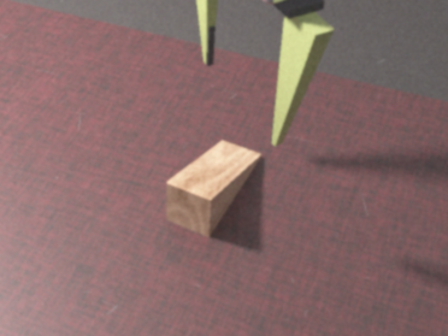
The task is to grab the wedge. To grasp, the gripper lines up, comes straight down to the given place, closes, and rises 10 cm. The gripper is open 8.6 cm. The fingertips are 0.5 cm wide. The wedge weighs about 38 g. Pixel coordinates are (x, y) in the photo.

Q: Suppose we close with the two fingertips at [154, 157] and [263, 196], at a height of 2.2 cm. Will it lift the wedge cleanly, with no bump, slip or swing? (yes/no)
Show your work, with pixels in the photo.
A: Way in: clear.
The fingers overlap it by 0.5 cm from their tips.
Width at the pads: 3.2 cm
Once gripped, the pads press on it head-on.
Weight: about 38 g
Center of mass: [208, 186], 0.1 cm horizontally from the middle of where it's gripped
The pads can hold that.
Answer: yes
